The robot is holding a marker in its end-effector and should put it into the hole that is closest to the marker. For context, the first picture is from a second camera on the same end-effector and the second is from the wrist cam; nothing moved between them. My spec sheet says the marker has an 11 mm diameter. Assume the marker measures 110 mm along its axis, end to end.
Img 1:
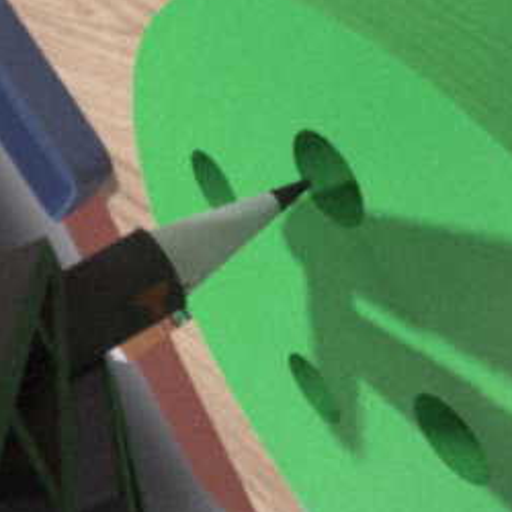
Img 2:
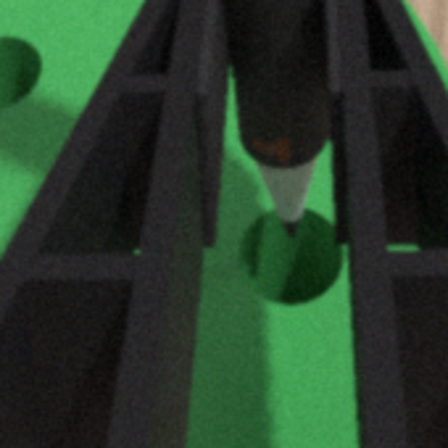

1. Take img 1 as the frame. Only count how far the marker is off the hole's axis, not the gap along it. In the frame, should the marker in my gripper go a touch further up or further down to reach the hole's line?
down
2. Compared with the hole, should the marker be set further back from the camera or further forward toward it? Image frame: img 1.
Further forward
